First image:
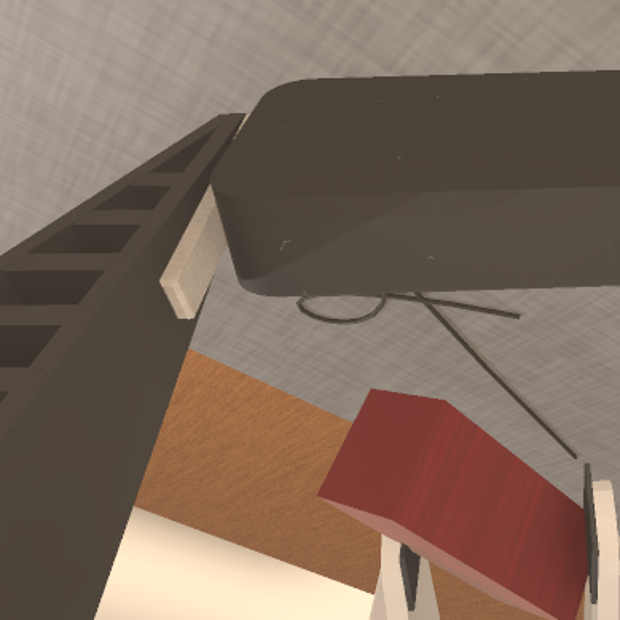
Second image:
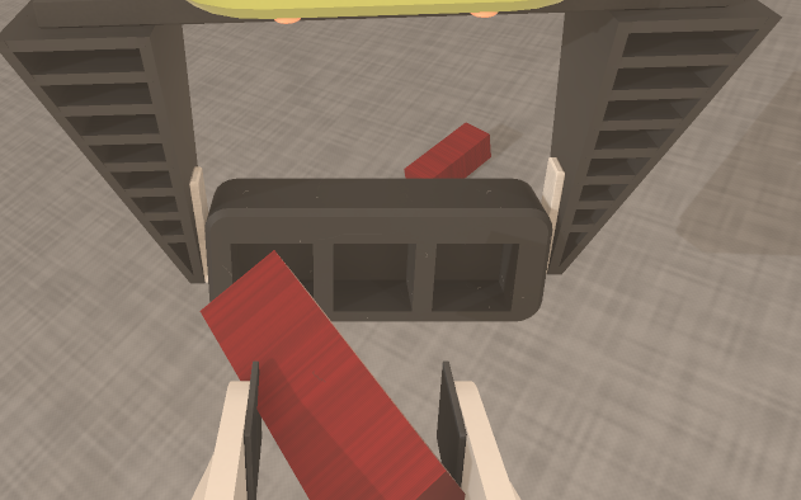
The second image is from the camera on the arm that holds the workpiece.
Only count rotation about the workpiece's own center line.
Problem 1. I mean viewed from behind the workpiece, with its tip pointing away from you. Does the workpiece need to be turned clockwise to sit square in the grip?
yes
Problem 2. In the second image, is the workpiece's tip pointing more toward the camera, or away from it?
away
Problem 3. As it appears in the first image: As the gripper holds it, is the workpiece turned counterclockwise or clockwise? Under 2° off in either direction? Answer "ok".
clockwise
